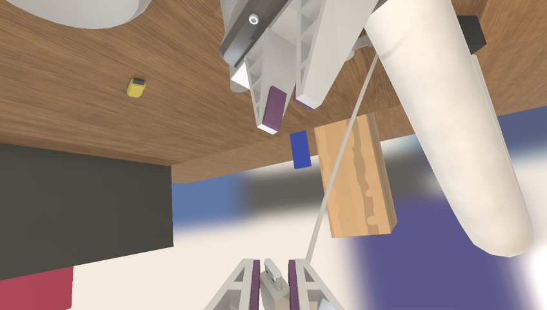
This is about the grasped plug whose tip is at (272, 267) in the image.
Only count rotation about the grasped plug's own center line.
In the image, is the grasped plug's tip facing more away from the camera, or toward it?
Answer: Toward
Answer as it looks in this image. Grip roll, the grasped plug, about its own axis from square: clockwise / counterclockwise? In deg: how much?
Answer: Counterclockwise, 31°
